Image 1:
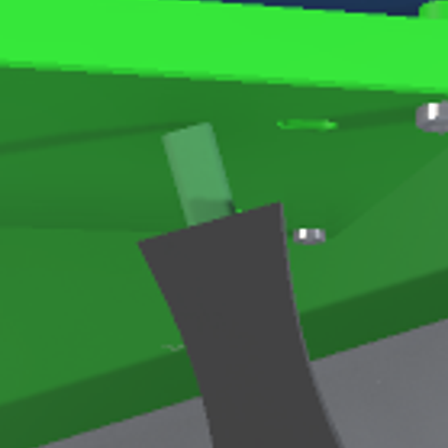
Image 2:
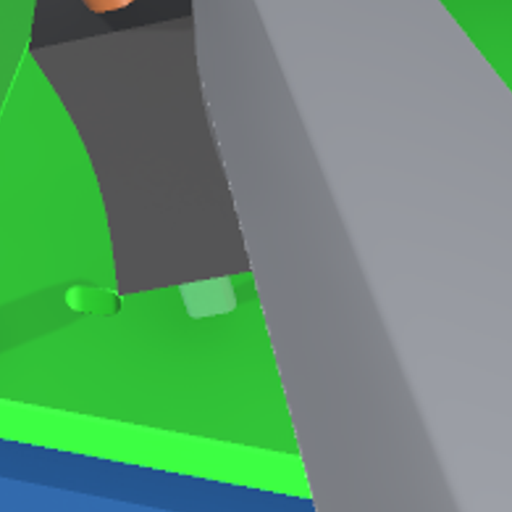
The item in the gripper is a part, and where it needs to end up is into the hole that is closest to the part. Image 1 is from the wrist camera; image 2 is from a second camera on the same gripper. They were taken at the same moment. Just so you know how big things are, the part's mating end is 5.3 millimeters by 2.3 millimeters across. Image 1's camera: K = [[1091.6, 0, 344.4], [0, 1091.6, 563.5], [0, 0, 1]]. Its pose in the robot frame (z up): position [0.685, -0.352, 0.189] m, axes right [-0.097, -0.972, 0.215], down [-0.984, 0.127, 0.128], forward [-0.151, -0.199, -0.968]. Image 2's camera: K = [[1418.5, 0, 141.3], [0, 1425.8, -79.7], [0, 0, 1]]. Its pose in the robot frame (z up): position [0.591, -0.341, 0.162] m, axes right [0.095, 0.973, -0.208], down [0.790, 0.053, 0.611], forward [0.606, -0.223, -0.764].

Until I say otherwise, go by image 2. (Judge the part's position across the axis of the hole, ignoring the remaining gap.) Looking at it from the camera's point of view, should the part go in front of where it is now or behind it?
behind
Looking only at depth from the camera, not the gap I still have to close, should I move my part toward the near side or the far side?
Toward the far side.
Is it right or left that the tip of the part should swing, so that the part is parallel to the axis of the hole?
left
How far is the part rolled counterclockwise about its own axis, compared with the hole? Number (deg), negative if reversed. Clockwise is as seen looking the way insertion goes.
12
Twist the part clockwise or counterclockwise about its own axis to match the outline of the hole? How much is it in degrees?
12 degrees clockwise
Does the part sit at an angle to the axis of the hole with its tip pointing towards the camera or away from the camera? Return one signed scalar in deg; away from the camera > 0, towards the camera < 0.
-9
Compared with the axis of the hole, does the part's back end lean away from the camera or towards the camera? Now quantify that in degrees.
9 degrees away
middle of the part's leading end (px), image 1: (186, 129)
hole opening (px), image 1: (307, 124)
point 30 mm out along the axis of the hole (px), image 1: (309, 415)
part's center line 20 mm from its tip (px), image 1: (241, 321)
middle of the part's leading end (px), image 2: (212, 307)
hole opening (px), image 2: (94, 300)
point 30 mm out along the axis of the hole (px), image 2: (86, 100)
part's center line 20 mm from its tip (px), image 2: (165, 161)
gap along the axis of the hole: 0.8 mm
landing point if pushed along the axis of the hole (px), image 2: (212, 312)
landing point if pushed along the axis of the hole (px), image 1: (186, 121)
